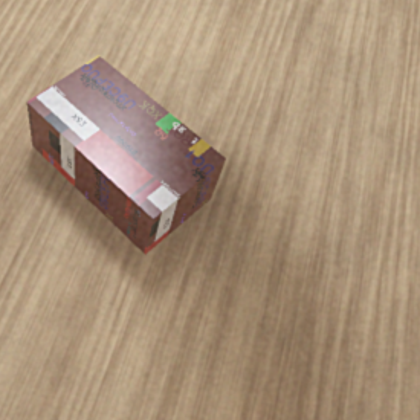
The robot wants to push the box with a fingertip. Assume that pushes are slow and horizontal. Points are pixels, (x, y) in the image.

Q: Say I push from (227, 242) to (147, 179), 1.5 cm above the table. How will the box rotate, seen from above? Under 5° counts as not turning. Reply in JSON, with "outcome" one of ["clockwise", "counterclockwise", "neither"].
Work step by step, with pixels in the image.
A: In the image, it goes mostly left.
The center of mass is at (121, 151). Projected to the push's height, it's at (120, 158).
The push's line passes through the center of mass.
Pushing left, through the center of mass, slides it with almost no turn.
Answer: {"outcome": "neither"}
